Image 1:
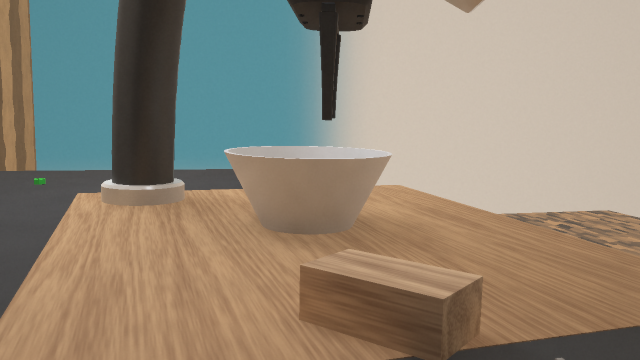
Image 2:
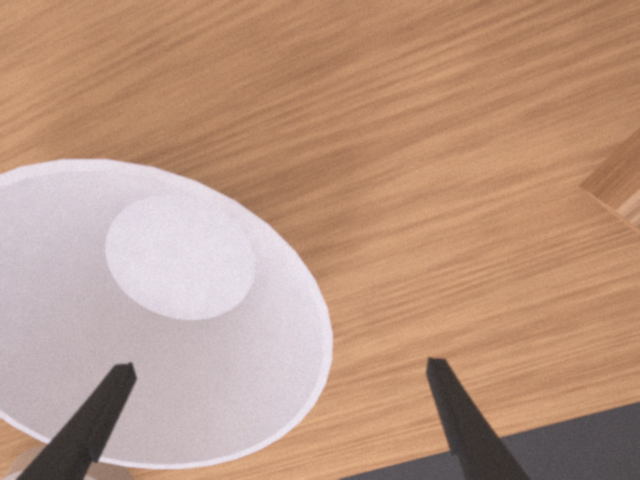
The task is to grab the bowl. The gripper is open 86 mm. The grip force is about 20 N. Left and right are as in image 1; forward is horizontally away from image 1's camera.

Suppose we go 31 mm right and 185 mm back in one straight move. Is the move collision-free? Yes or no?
Yes
